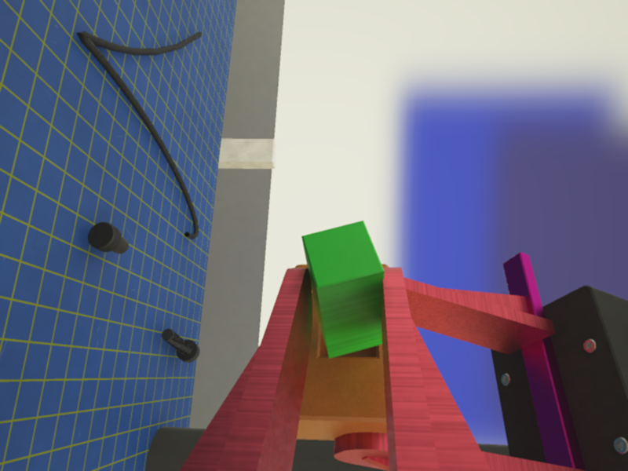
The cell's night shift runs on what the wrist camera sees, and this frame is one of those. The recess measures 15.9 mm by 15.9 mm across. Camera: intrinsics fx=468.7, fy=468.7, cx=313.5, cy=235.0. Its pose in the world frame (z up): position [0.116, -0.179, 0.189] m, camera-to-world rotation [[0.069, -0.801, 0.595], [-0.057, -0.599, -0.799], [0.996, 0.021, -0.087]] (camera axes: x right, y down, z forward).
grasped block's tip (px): [348, 328]
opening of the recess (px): [348, 329]
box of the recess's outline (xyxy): [319, 304, 376, 356]
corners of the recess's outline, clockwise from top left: [322, 304], [375, 304], [376, 356], [319, 355]
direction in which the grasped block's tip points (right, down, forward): [0.10, 0.62, 0.78]
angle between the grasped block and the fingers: 63 degrees
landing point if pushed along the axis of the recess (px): [349, 336]
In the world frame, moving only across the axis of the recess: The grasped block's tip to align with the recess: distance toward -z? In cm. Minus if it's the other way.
0.0
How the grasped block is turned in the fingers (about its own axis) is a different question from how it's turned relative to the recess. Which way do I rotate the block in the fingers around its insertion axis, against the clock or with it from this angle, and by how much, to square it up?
With the clock, 17°
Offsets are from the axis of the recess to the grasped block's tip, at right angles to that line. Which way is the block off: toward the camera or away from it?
Toward the camera, 2 mm.
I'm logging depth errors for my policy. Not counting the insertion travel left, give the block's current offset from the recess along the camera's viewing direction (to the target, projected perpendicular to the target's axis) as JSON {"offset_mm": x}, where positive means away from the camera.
{"offset_mm": -2}
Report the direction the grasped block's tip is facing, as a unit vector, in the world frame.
[-0.02, -1.00, 0.05]
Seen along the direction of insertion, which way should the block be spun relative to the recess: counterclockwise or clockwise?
It should be spun clockwise.
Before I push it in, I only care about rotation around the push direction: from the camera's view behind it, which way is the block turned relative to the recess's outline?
Counterclockwise
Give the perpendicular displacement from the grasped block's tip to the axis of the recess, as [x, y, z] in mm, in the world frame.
[2.1, 0.0, -0.2]
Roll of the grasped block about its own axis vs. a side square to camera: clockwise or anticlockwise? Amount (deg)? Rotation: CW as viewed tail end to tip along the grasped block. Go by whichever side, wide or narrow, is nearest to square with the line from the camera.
11 degrees anticlockwise
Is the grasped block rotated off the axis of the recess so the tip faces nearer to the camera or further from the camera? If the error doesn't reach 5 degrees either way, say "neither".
neither
